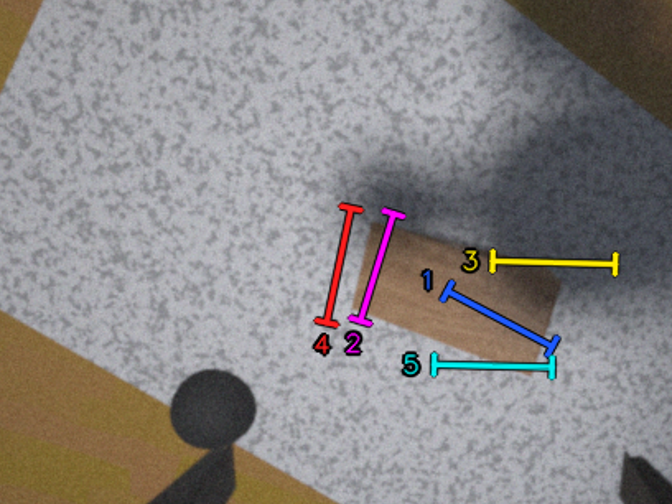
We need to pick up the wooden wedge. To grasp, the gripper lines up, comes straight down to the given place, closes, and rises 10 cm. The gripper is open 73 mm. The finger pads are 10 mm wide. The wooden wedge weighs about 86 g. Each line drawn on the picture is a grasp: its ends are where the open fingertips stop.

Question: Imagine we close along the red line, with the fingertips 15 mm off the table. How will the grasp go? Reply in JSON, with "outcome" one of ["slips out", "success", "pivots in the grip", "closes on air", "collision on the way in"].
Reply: {"outcome": "closes on air"}
